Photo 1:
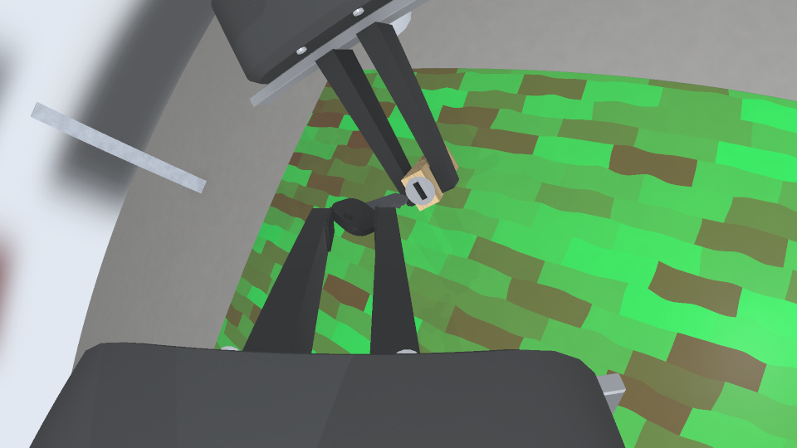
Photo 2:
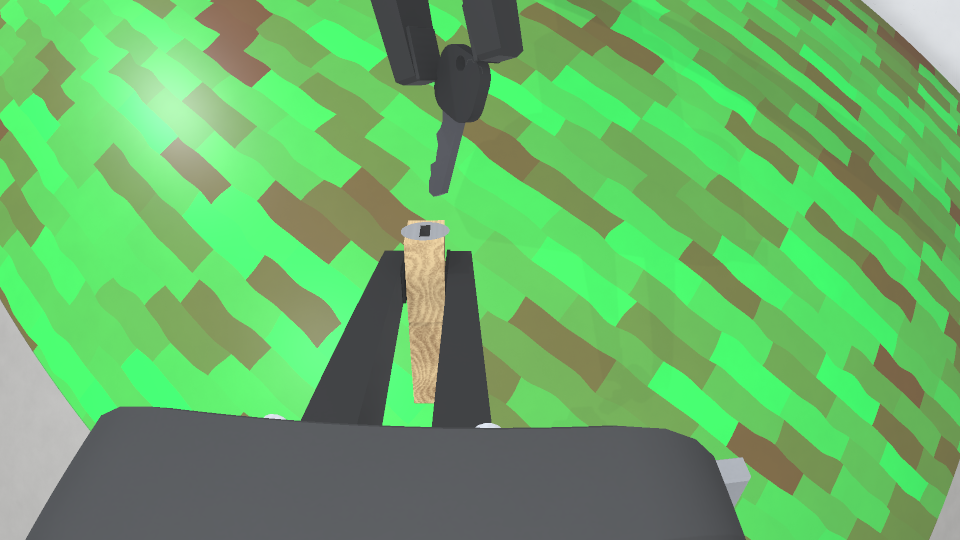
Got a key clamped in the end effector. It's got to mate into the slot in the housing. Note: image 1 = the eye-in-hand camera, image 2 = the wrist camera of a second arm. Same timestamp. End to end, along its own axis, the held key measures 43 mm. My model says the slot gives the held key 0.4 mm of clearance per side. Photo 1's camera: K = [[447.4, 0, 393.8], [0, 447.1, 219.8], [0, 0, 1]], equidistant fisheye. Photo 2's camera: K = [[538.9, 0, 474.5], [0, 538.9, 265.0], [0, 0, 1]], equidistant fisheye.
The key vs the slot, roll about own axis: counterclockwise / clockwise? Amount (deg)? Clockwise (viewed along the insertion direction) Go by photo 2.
34 deg counterclockwise
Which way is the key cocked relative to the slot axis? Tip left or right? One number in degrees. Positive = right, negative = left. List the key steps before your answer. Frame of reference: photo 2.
Tip at (434,193)
30 mm back along its center line: (457,98)
If it were straight, that would be at (432,88)
The difference has a component of 23.5 px right
At about 3.84 px/mm, that's 23.5 / 3.84 = 6.1 mm
Its rear end leans asin(6.1 / 30) = 12° that way, so its tip points left
Final answer: -12
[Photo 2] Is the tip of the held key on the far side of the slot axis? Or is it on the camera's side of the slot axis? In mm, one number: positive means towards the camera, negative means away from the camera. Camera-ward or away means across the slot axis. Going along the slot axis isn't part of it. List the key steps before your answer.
Photo 2: tip at (434,193), slot at (425,230)
Photo 1: tip at (405,198), slot at (420,191)
Let g be the gap along the axis, d the offset away from photo 2's camera, and s the offset to the right in photo 2
s ≈ 3.0 mm
In photo 2 it looks 10.4 mm out along the axis: 0.93 g + 0.37 d = 10.4
In photo 1 it looks -3.5 mm across the axis (right is positive): 0.92 d - 0.39 s = -3.5
Solving: g = 12.2 mm, d = -2.5 mm
Final answer: 2.5
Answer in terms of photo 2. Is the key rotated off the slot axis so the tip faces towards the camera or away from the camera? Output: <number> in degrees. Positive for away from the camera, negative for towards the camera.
16
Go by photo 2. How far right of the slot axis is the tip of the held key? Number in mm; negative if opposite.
3.0
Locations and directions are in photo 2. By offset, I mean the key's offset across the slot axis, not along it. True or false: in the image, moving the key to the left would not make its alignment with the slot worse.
True
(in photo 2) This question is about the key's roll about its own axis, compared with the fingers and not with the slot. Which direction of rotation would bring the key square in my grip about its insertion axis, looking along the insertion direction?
Counterclockwise
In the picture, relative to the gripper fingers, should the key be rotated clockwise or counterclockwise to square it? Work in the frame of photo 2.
It should be rotated counterclockwise.
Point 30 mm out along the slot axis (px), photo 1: (402,215)
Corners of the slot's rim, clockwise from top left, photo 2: (420,225), (430,225), (429,236), (419,236)
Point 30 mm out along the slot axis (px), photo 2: (422,130)
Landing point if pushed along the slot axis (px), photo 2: (435,233)
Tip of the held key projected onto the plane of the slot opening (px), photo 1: (412,189)
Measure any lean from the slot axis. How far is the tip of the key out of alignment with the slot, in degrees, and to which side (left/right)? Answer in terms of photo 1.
19 degrees, right
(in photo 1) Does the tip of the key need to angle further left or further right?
Further left
